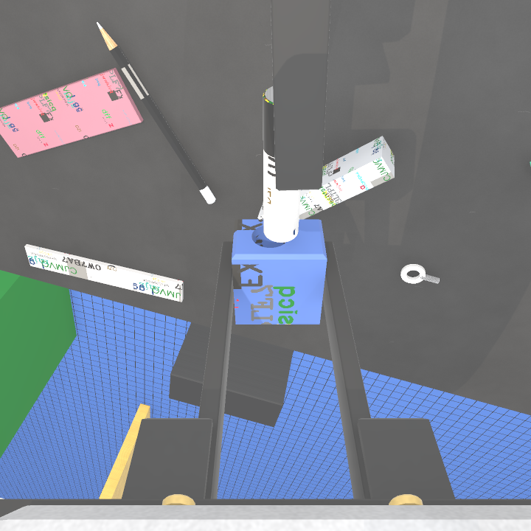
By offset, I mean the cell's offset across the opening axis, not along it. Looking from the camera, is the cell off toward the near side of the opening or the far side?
Far side
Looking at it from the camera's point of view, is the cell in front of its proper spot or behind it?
behind
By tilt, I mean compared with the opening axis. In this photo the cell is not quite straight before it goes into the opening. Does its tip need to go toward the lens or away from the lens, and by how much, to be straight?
Toward the lens, 5°
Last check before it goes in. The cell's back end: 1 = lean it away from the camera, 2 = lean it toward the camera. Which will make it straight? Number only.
1
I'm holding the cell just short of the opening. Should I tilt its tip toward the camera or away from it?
Toward the camera.
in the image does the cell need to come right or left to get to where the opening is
left
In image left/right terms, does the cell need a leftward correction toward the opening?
Yes
